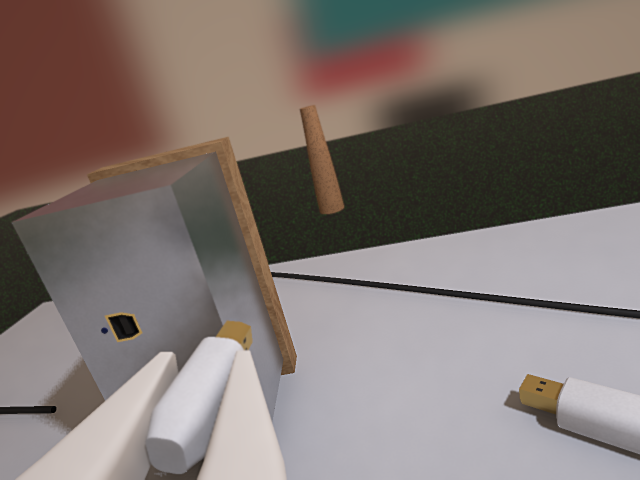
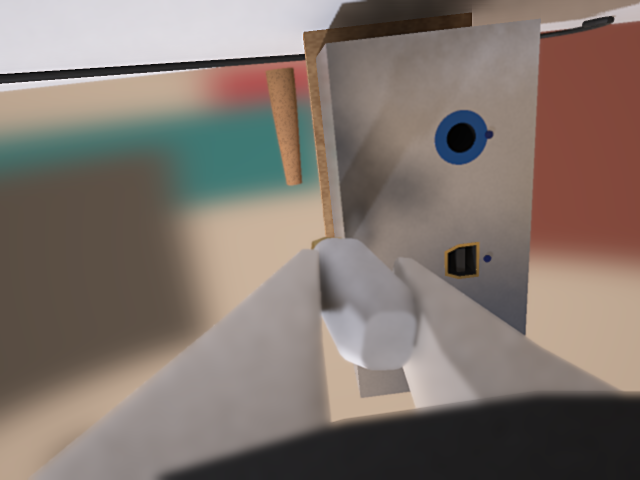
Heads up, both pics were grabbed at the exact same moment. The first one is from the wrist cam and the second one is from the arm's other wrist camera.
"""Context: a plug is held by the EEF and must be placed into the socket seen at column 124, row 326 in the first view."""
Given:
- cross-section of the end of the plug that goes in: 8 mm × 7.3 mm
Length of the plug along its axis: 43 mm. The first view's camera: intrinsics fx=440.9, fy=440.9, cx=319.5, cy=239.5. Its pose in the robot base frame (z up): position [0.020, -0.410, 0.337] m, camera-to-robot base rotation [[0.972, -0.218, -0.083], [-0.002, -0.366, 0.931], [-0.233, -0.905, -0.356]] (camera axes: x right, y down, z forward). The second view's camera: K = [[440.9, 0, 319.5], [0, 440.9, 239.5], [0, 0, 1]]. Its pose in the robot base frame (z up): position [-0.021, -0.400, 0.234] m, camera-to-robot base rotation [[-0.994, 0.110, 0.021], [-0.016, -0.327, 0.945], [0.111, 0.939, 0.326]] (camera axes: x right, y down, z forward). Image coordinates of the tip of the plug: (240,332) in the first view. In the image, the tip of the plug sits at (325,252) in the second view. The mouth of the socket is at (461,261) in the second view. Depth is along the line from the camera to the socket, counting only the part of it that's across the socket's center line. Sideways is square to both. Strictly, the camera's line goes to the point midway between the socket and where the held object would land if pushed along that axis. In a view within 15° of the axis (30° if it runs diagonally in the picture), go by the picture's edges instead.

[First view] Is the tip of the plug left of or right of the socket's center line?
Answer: Right

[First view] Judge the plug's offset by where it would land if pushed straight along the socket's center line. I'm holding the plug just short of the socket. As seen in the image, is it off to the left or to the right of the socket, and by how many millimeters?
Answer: To the right, 30.3 mm

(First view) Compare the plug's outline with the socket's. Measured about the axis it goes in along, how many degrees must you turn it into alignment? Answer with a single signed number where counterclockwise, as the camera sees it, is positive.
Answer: +12 degrees

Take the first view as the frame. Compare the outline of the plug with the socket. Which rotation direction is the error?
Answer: Clockwise

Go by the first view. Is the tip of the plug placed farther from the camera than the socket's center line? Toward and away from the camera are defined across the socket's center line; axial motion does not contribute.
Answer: No

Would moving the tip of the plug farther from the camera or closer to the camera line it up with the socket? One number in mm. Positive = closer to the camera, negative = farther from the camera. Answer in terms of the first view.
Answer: -18.9

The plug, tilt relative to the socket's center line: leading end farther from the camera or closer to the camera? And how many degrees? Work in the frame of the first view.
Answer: Closer, 7°

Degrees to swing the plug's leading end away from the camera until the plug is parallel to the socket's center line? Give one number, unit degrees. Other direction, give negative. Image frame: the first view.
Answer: 7

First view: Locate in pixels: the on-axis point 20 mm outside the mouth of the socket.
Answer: (90,369)

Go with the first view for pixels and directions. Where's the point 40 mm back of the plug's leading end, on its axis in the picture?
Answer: (173,444)

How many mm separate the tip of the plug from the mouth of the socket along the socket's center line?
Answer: 2.4 mm

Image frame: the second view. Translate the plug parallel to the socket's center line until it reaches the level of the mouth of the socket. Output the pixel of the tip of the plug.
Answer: (324,249)

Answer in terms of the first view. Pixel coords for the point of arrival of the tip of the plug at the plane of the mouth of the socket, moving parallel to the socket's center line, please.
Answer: (241,327)

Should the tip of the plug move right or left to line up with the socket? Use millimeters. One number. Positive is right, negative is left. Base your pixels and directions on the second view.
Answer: 28.0

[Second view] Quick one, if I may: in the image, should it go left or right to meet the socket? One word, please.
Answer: right
